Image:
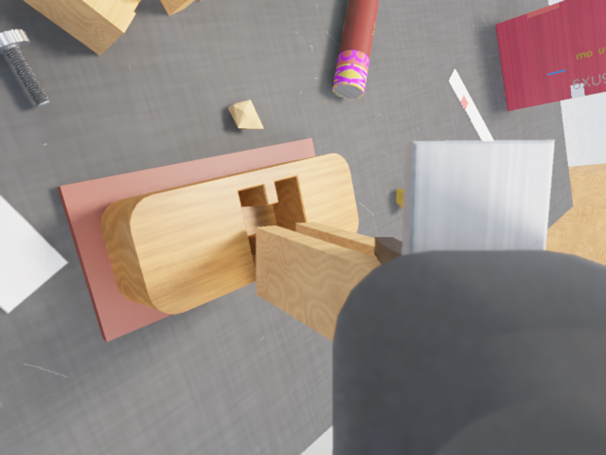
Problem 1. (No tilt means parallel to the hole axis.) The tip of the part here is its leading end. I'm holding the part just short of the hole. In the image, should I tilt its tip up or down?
Down
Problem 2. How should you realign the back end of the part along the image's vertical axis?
Tilt it up
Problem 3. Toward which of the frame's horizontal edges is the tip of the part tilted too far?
Toward the top edge
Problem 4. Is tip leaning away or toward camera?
away
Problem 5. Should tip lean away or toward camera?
toward
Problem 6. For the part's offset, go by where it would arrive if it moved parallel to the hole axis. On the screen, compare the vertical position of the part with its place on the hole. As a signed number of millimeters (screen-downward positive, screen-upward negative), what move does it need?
-17.8 mm
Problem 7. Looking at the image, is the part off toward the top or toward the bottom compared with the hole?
It's off toward the bottom of the image.
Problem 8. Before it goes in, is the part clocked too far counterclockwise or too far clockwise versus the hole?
clockwise
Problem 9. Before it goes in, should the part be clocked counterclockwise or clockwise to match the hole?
counterclockwise
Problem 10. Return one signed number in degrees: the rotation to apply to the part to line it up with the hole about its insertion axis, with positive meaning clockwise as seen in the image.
-10
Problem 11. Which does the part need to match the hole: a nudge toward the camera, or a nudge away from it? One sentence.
It needs a nudge toward the camera.
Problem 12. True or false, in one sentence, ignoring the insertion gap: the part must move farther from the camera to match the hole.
False, it must not move farther from the camera.
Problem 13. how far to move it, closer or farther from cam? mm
closer, 1.6 mm
